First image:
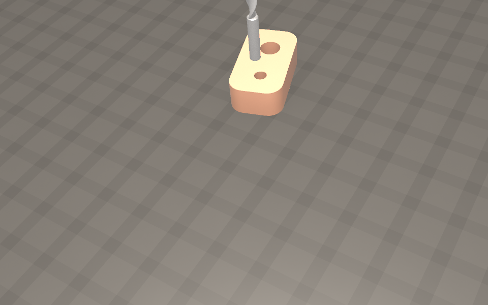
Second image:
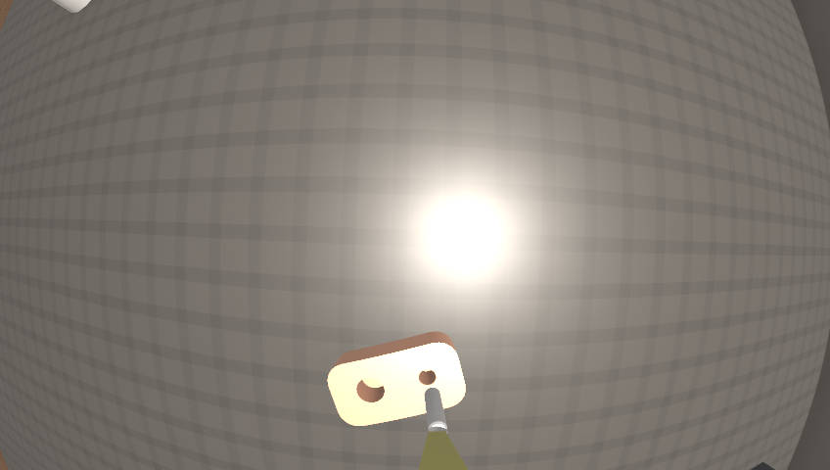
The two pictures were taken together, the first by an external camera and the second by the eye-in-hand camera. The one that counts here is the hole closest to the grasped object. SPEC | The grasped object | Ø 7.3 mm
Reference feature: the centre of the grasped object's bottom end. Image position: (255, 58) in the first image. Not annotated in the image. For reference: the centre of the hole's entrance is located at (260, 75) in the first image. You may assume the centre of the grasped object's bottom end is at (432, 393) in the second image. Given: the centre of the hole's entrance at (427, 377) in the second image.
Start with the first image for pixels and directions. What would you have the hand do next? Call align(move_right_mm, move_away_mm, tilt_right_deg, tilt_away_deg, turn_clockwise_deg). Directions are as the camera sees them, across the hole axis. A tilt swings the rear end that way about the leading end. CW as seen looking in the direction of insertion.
align(2.7, 0.4, 0, 1, 0)
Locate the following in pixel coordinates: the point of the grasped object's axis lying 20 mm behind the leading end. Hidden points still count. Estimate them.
(253, 33)
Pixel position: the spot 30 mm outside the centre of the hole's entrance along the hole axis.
(258, 39)
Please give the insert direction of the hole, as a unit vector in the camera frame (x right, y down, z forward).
[0.07, 0.67, 0.74]
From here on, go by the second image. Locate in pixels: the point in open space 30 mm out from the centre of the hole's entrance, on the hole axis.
(429, 404)
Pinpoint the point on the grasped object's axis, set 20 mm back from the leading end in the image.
(435, 413)
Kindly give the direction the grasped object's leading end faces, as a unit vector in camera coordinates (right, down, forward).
[-0.02, 0.02, 1.00]
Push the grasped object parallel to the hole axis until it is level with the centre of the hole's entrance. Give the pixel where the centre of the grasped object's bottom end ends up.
(430, 381)
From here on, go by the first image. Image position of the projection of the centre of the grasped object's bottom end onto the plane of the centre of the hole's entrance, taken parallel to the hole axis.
(256, 75)
